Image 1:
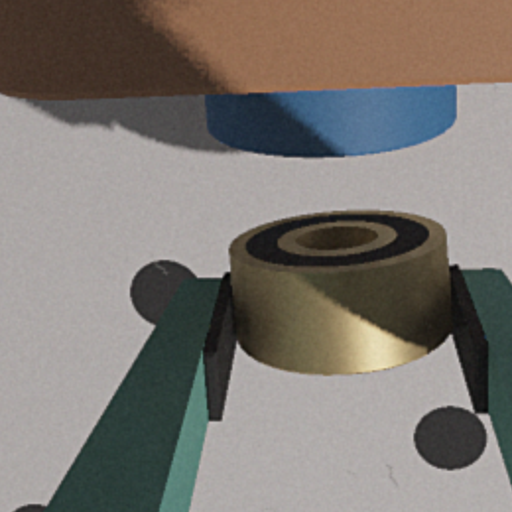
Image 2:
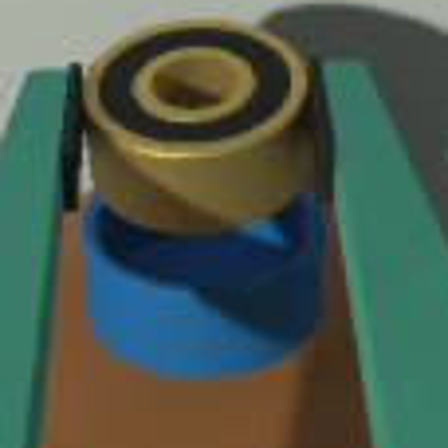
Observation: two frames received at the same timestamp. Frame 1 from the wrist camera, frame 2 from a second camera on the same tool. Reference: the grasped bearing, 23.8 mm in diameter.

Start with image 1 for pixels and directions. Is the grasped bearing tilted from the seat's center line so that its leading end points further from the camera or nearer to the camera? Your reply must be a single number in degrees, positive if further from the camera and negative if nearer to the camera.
7

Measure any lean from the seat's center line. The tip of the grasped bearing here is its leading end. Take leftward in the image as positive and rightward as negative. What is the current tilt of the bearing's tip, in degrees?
2°

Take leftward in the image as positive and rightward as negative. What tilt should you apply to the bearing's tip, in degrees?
-2°

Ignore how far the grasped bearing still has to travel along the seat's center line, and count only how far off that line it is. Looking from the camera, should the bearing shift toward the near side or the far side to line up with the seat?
Far side

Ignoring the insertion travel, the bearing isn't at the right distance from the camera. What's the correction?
Move it farther from the camera.

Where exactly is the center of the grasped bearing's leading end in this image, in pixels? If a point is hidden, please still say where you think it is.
[336, 237]

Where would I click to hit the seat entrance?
[330, 120]

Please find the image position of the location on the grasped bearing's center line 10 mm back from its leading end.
[344, 325]

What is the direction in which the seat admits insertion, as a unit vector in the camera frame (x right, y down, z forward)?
[-0.06, -0.98, -0.21]

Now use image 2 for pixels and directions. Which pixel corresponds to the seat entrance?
[202, 218]

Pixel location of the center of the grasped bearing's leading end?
[200, 159]

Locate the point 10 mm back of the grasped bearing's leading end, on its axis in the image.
[194, 85]

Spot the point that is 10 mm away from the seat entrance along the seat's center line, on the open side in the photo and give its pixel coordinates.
[200, 143]

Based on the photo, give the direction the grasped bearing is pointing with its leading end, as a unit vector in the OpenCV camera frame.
[0.06, 0.83, 0.56]

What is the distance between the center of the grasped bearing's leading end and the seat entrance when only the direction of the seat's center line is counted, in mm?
12

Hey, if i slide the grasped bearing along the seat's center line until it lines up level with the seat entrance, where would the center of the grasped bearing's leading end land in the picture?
[202, 248]

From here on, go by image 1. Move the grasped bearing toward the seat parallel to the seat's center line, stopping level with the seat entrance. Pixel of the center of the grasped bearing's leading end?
[331, 135]

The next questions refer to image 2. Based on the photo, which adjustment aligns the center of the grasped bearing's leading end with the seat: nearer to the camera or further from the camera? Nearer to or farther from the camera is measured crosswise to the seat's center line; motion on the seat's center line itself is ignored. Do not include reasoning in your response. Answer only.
Further

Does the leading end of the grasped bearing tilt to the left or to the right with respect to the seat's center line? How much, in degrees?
2° right

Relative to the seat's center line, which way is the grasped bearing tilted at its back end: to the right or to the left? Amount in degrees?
2° left
